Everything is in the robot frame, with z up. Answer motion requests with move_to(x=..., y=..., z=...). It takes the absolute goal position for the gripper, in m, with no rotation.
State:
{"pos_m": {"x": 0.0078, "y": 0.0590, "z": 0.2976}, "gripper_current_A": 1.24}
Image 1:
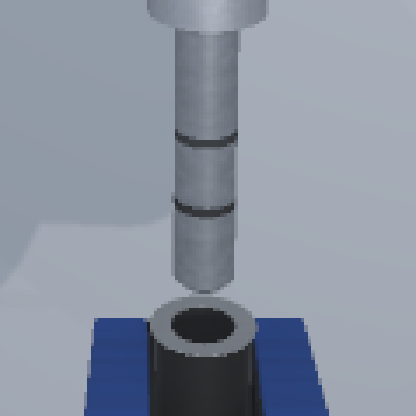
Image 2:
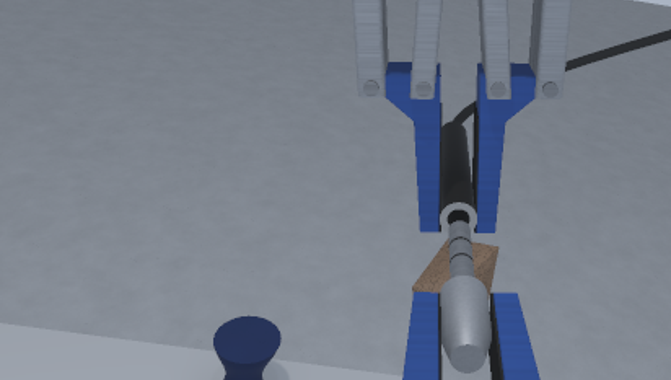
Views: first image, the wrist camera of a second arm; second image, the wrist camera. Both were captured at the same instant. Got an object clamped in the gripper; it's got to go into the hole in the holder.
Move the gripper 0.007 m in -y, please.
move_to(x=0.0078, y=0.0520, z=0.2976)
